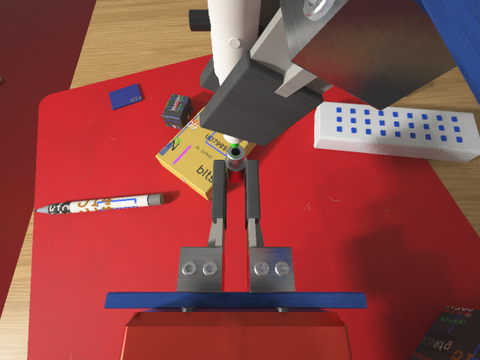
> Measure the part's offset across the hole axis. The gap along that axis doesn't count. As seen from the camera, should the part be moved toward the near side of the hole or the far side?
near
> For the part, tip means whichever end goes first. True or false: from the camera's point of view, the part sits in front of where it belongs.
False
